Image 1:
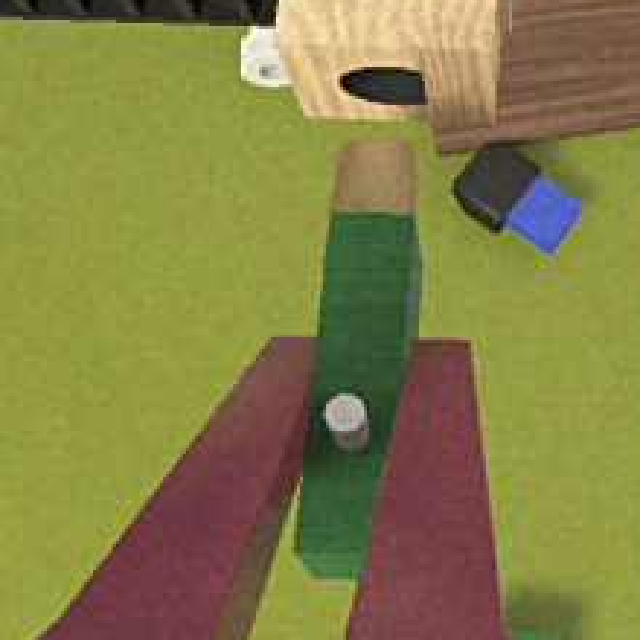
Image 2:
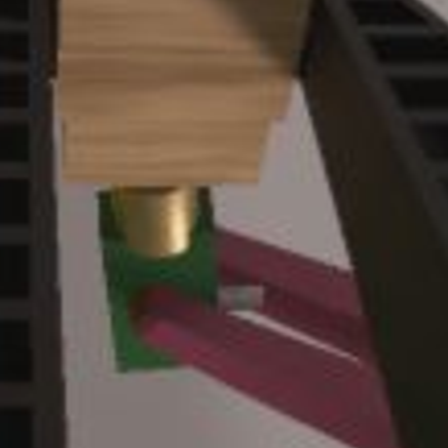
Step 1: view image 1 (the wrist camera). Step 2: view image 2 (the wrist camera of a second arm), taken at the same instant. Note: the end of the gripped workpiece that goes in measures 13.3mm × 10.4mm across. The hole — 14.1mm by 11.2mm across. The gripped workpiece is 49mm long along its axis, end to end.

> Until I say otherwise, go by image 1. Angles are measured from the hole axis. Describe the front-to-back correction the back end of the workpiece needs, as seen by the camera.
Leaning away from the camera

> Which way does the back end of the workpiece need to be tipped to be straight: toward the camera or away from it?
The back end needs to be tipped away from the camera.

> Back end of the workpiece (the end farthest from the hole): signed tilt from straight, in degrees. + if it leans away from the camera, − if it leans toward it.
-7°
